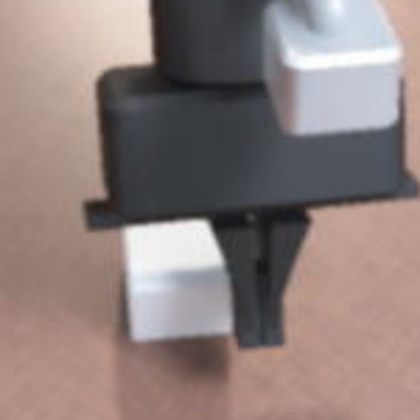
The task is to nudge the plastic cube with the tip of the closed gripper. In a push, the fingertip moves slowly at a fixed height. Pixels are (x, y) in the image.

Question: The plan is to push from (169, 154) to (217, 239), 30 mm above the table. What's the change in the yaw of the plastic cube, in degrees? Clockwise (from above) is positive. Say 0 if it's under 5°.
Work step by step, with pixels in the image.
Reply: In the image, it goes mostly down.
The center of mass is at (177, 269). Projected to the push's height, it's at (178, 250).
The push's line passes right of the center of mass.
Pushing down, right of the center of mass, turns it clockwise.
Answer: 26
